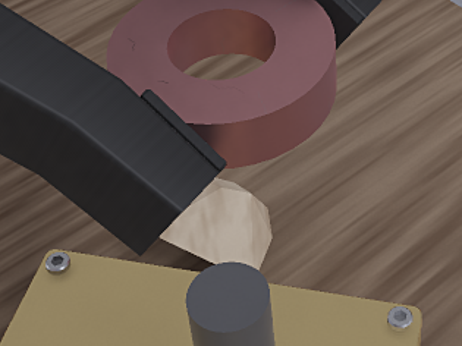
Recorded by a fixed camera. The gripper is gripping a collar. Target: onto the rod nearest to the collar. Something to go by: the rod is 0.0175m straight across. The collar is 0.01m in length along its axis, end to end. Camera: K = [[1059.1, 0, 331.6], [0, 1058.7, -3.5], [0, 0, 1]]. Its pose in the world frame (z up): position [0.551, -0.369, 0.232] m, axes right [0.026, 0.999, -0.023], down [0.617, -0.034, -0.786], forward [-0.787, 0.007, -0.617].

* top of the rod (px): (227, 296)
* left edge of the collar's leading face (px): (115, 103)
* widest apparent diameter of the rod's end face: 85 px
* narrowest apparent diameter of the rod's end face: 69 px
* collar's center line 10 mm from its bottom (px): (221, 44)
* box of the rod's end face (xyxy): [185, 261, 269, 332]
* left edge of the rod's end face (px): (185, 302)
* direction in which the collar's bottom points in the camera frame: [0.02, 0.79, 0.62]
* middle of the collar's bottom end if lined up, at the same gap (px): (199, 90)
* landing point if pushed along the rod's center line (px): (250, 294)
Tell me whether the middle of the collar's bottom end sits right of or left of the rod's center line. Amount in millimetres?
right, 5 mm
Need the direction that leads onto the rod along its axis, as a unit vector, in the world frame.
[0.00, 0.00, -1.00]
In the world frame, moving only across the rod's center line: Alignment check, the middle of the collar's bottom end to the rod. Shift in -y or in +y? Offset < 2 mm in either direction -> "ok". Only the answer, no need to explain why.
-y
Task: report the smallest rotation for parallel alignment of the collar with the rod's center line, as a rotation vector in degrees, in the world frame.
[0, 0, 0]
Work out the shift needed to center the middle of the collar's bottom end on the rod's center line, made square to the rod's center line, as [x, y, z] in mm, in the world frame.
[0.2, -4.7, 0.0]
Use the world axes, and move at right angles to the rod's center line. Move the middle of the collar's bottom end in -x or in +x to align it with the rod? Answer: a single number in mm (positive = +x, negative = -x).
0
